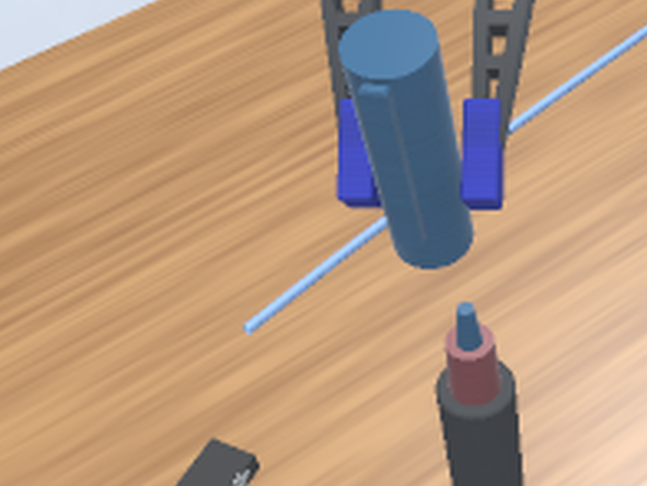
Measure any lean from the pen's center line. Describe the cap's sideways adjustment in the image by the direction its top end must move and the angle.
Right, 2.8°
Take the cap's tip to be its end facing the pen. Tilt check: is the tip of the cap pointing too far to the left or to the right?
right
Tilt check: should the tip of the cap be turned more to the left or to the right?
left
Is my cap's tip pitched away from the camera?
Yes.
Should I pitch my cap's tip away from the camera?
No.
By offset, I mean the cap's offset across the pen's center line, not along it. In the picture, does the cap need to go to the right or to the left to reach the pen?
It needs to go to the right.
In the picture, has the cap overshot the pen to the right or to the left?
It has overshot to the left.
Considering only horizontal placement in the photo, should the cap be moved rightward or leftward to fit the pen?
It should be moved rightward.
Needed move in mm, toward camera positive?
2 mm
